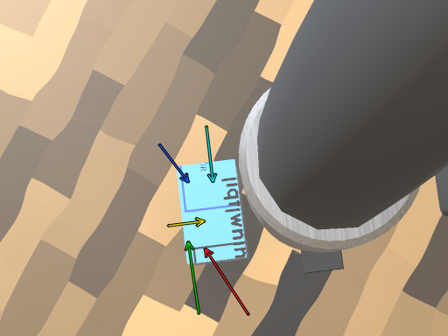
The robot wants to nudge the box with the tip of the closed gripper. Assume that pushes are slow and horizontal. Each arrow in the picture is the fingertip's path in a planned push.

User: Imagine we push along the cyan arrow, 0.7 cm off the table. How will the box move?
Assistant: It slides along with almost no turn.
